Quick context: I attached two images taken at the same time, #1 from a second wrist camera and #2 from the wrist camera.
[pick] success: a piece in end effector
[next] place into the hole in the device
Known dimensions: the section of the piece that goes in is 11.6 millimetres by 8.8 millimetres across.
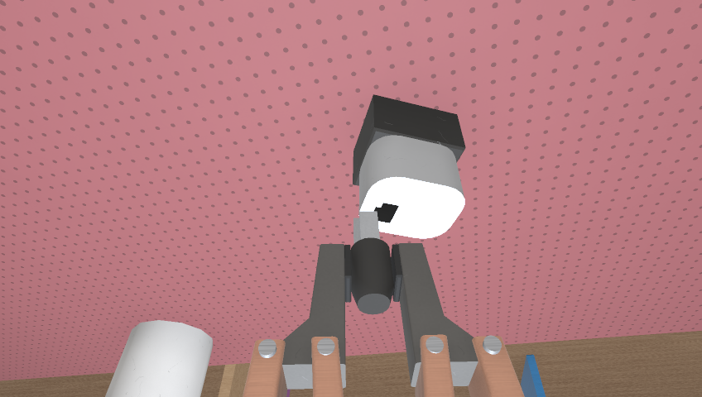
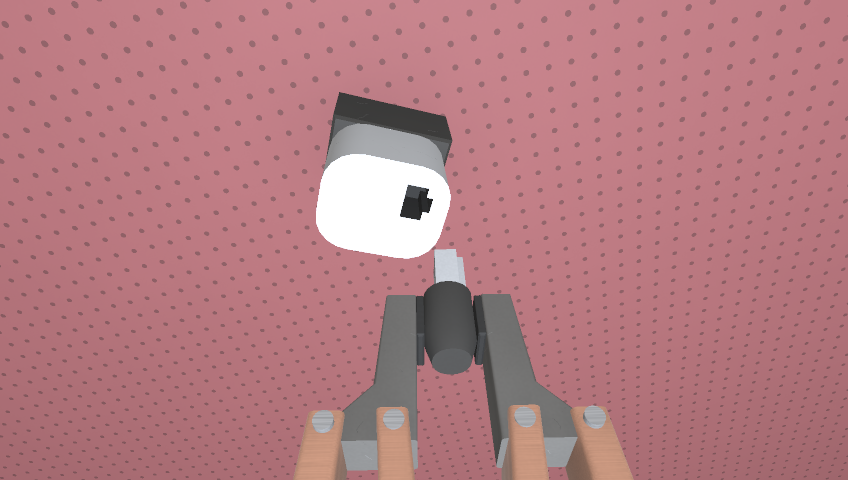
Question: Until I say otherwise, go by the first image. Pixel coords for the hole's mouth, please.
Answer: (386, 213)

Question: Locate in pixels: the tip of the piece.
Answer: (367, 222)

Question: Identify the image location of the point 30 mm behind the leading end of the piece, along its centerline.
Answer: (372, 285)

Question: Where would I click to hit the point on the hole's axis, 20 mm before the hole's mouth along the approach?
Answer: (388, 251)

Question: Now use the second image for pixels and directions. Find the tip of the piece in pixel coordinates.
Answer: (444, 262)

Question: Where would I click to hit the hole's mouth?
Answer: (414, 202)

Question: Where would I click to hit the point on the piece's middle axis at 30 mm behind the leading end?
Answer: (450, 339)

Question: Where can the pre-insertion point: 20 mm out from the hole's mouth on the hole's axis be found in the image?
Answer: (417, 236)

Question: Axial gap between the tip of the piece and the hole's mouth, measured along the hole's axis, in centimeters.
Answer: 1.57 cm

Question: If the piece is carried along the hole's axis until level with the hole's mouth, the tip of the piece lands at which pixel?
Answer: (440, 235)

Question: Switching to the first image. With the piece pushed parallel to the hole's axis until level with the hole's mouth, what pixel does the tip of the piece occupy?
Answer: (367, 192)

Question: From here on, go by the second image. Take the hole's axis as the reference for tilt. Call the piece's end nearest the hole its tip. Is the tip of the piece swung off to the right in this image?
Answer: Yes.

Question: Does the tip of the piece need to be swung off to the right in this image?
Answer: No.

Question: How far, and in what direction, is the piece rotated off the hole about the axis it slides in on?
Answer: 14.4 degrees counterclockwise

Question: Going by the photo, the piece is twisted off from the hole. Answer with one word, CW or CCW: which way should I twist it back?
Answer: CW

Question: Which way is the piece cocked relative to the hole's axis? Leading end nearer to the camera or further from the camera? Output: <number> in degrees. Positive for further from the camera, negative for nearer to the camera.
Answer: -6.7

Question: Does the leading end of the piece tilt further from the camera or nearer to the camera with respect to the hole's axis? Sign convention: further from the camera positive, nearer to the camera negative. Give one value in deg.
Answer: -6.7

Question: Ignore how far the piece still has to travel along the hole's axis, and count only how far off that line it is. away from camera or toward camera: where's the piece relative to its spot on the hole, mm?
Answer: away from camera, 13.7 mm

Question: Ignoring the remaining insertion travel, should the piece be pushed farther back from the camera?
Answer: No.
